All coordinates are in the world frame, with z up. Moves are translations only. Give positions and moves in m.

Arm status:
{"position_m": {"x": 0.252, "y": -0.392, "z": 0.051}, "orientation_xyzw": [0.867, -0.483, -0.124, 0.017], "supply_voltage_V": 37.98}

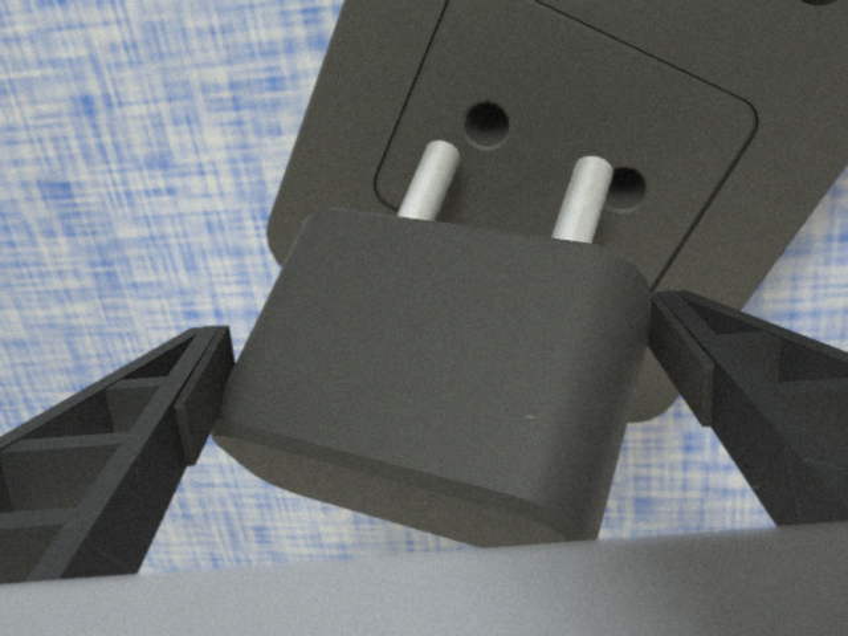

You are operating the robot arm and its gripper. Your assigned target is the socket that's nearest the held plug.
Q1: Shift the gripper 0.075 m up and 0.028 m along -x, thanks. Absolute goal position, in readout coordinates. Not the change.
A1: {"x": 0.224, "y": -0.392, "z": 0.126}
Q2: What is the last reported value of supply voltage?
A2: 37.98 V
